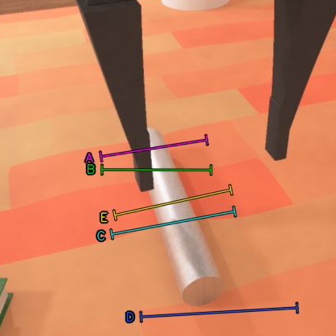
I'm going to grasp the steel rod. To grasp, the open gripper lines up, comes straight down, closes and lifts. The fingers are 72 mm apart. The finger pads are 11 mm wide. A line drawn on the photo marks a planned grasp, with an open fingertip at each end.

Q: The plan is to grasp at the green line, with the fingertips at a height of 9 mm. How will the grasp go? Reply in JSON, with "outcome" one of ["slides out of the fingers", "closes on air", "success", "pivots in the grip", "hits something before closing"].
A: {"outcome": "pivots in the grip"}
